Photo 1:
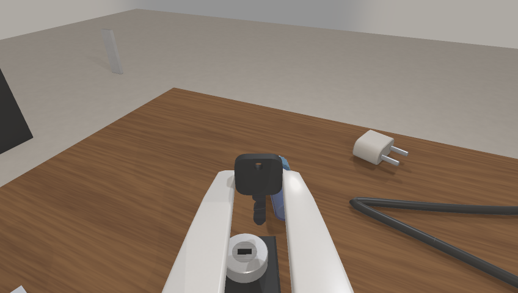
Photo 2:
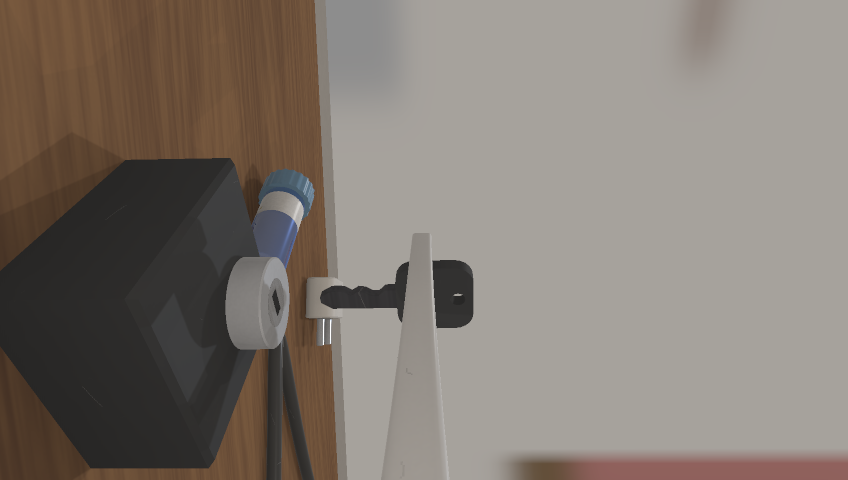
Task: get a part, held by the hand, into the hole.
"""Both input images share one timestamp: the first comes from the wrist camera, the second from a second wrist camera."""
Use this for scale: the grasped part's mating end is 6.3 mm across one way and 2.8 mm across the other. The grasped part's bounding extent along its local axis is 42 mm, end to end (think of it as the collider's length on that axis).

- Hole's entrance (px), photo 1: (244, 251)
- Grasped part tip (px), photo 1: (259, 223)
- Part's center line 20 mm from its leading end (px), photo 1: (258, 194)
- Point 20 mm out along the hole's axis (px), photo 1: (243, 223)
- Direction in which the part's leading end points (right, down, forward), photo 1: [0.01, 0.82, 0.57]
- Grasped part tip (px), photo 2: (321, 297)
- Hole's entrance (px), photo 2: (276, 302)
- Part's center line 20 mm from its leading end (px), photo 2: (393, 295)
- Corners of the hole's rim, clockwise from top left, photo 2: (275, 287), (280, 307), (277, 316), (271, 296)
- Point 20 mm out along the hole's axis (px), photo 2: (355, 301)
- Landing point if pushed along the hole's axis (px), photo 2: (291, 297)
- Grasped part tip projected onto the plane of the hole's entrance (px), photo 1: (259, 234)
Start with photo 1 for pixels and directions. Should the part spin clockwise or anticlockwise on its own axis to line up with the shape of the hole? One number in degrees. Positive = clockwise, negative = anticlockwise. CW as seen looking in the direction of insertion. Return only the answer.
-2
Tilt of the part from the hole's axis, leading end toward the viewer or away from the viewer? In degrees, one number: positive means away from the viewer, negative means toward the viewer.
+1
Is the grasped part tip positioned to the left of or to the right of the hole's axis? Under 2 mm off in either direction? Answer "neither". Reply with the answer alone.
Right
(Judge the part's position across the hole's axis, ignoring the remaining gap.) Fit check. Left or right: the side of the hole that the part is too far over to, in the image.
Right
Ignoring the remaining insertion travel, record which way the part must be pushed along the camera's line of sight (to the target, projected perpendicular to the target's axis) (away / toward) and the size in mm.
Toward, 10 mm
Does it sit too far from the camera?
Yes.
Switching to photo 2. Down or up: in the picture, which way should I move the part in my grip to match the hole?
down
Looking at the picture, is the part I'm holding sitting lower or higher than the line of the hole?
higher
